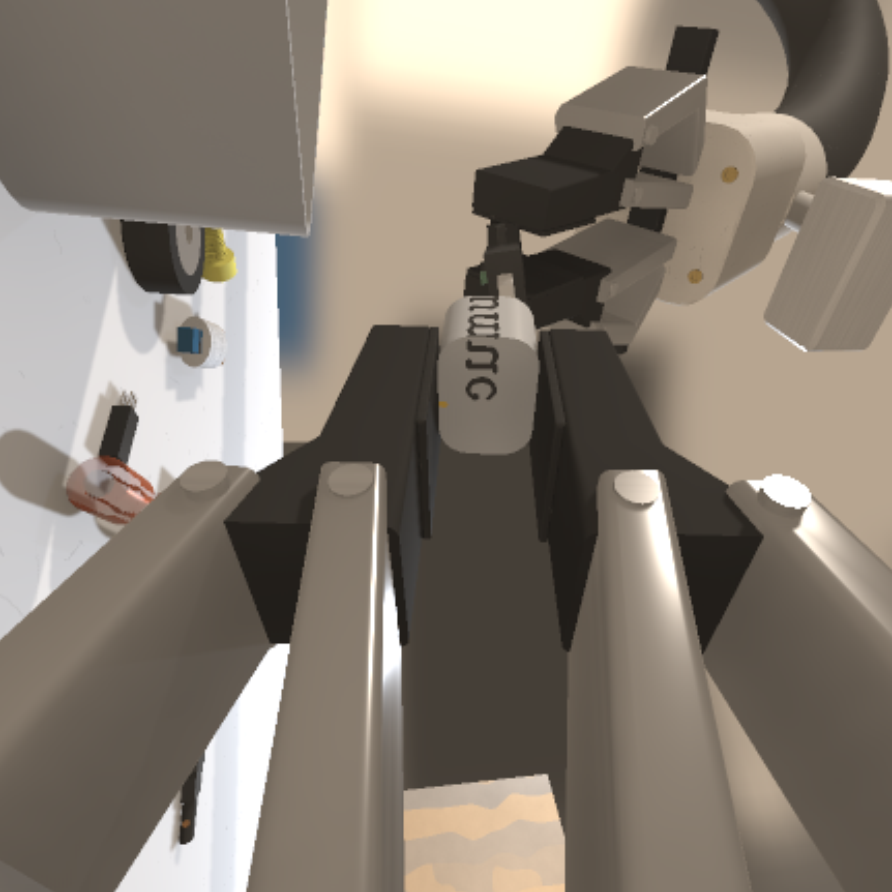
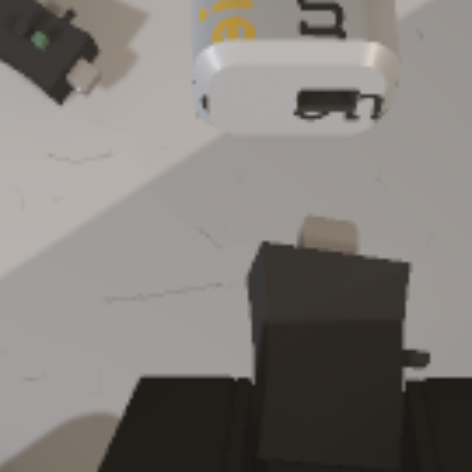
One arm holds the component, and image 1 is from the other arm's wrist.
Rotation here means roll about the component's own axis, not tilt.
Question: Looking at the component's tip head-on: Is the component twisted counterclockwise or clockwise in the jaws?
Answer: counterclockwise

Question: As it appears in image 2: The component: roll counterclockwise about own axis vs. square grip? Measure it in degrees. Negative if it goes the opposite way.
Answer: -15

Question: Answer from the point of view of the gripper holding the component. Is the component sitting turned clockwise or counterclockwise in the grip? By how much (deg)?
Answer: 15° clockwise

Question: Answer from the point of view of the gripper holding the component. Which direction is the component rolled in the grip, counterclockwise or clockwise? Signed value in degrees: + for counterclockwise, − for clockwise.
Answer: -15
